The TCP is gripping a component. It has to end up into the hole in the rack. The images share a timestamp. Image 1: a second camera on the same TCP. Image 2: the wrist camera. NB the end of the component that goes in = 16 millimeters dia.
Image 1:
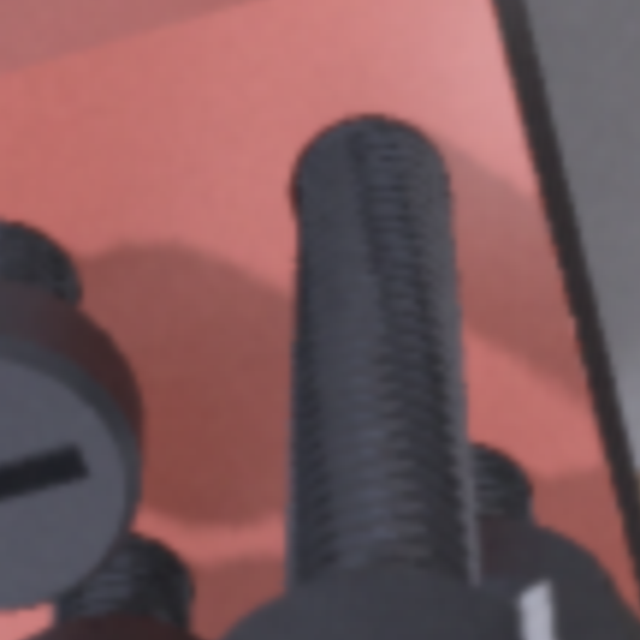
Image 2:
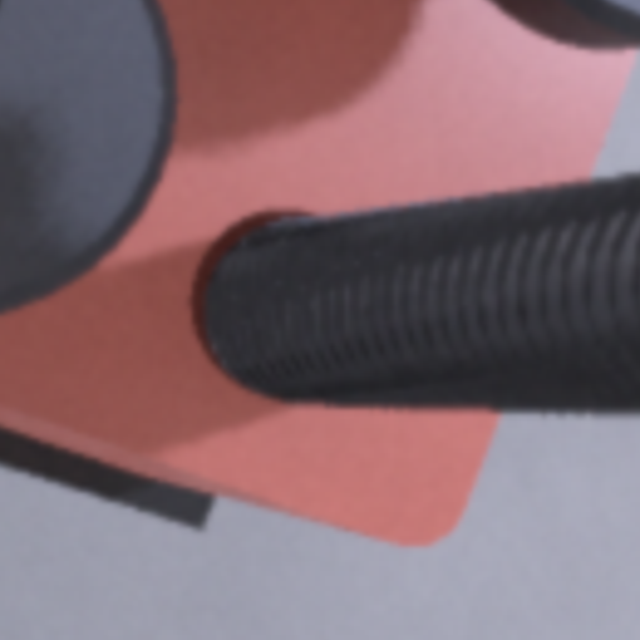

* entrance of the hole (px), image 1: (368, 190)
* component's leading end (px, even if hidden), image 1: (374, 186)
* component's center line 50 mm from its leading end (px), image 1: (379, 466)
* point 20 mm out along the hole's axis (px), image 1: (379, 284)
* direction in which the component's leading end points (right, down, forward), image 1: [0.02, -0.63, 0.77]
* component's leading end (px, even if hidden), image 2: (292, 313)
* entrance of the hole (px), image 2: (287, 303)
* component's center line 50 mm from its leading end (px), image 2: (579, 298)
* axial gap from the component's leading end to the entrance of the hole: 0.5 mm
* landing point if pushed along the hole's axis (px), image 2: (290, 313)
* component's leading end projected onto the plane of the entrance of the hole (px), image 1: (373, 183)
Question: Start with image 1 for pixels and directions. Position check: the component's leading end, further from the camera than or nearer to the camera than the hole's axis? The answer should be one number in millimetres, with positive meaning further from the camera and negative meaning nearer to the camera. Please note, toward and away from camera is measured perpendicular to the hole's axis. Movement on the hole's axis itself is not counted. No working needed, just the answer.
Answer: -0.6
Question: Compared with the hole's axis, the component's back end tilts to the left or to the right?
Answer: left
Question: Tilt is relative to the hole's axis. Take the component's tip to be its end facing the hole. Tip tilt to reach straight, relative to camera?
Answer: 2° away from the camera.
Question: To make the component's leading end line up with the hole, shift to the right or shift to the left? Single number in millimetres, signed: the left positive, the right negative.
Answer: 0.6
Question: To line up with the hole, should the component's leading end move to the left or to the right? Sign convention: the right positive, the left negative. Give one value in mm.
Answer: -0.6
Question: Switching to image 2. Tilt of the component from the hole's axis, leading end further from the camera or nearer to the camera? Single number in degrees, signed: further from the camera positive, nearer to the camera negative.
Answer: 0
